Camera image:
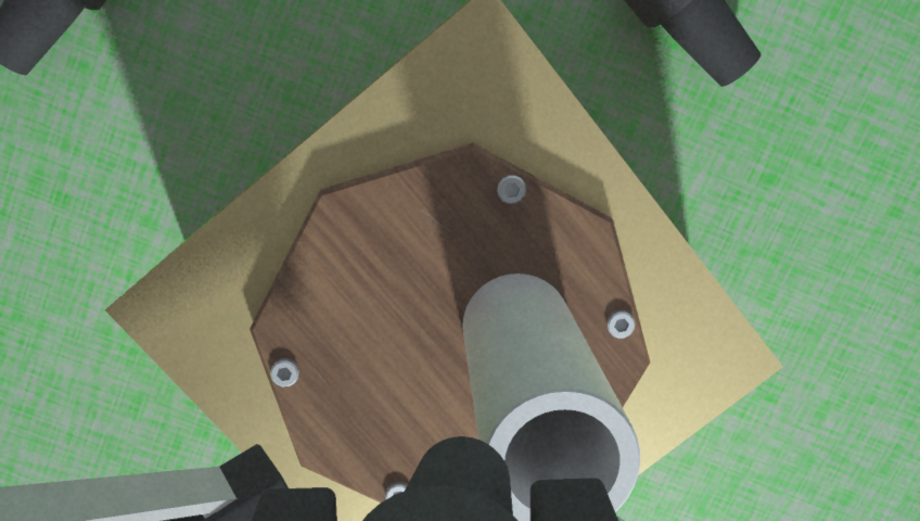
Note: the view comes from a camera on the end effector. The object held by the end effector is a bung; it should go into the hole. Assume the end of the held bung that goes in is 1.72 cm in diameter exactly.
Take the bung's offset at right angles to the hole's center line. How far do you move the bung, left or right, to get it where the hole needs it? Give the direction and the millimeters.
15.2 mm right

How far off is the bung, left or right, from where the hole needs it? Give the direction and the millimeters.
15.2 mm left

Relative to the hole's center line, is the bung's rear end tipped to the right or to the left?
Left

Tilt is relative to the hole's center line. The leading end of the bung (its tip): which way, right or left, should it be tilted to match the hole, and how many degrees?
Left, 7°

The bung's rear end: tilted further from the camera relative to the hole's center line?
No

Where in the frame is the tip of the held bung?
(463, 480)

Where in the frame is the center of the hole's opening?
(562, 463)

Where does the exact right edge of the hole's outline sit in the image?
(619, 451)

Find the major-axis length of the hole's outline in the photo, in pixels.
116 px

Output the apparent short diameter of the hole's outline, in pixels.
106 px

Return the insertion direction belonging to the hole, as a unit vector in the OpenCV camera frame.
[-0.04, -0.24, 0.97]

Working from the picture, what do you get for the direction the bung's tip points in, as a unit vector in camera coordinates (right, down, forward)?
[0.09, -0.21, 0.97]

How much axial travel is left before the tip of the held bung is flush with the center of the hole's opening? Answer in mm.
3.8 mm

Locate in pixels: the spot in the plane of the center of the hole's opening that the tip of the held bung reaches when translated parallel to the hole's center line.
(462, 469)
